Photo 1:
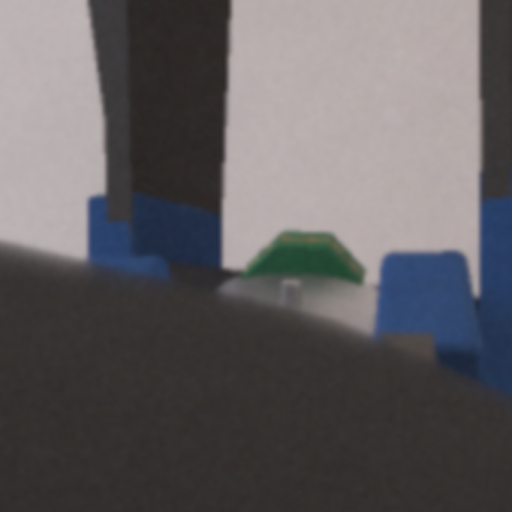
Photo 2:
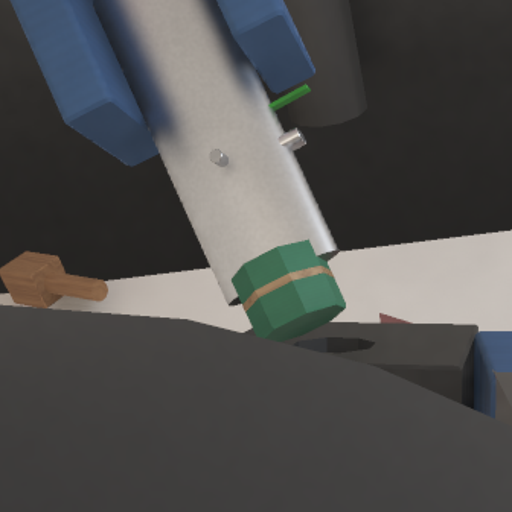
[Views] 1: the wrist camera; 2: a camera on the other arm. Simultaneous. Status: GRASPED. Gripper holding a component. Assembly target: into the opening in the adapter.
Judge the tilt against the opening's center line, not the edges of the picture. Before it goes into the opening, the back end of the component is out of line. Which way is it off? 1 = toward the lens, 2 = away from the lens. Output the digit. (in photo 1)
1

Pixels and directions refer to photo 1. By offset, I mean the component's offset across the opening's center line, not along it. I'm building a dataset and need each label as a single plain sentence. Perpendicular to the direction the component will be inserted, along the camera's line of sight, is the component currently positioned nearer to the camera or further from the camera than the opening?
It is positioned nearer to the camera.

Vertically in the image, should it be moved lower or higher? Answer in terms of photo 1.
Lower

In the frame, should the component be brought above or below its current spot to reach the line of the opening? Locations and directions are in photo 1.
Below

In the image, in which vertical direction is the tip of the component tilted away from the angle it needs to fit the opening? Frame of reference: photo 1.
Up

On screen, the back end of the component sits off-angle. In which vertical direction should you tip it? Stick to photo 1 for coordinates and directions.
Up

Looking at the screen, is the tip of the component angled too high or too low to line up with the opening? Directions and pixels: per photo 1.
Too high
